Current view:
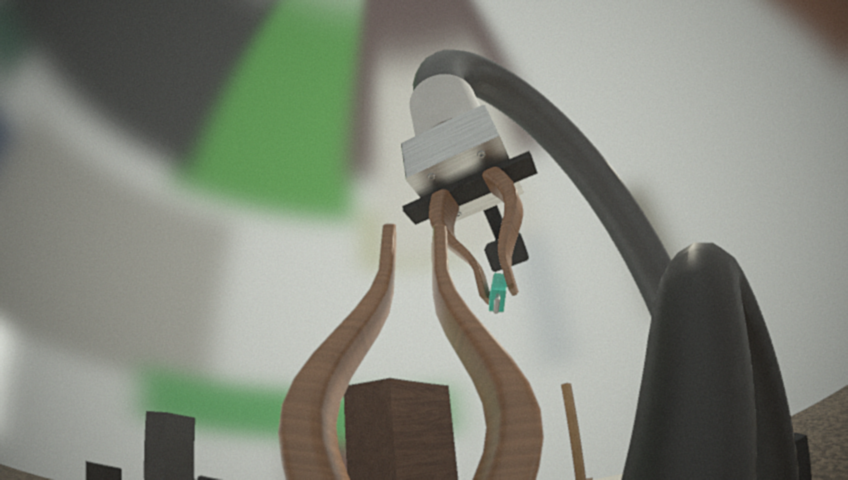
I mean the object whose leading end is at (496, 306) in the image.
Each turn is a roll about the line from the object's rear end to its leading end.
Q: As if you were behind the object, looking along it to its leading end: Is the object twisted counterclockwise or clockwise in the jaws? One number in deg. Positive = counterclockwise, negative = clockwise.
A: 27
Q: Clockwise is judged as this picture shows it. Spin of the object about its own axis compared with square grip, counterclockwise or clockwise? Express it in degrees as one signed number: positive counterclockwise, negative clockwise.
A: -27
